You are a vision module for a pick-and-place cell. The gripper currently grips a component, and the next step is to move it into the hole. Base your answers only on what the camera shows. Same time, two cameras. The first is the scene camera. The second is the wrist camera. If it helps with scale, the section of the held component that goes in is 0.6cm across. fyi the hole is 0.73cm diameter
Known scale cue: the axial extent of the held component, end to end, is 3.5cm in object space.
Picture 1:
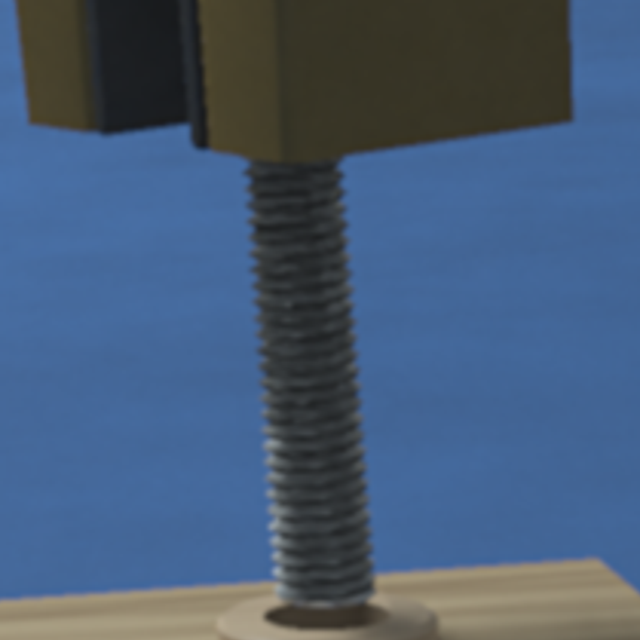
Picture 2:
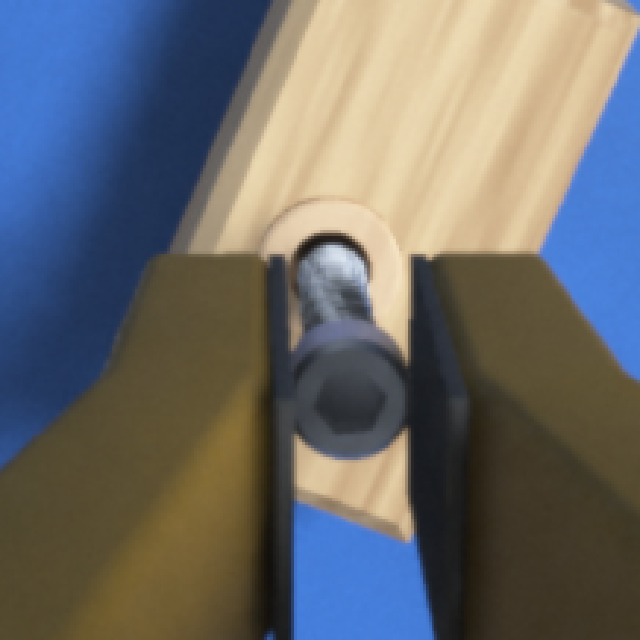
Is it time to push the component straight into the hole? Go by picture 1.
Yes. It's lined up and straight, so guide it straight in.
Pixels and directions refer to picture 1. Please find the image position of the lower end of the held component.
(326, 596)
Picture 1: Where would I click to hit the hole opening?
(326, 615)
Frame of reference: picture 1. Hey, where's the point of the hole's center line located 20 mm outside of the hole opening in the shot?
(301, 286)
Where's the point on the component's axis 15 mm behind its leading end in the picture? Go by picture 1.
(307, 349)
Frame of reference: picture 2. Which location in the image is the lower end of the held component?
(331, 277)
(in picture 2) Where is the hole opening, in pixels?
(329, 271)
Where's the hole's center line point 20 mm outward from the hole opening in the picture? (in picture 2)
(338, 337)
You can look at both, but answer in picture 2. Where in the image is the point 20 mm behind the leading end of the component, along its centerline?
(341, 343)
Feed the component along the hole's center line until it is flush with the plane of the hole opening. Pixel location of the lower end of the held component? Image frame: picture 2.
(330, 273)
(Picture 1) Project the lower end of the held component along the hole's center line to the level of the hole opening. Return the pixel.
(327, 614)
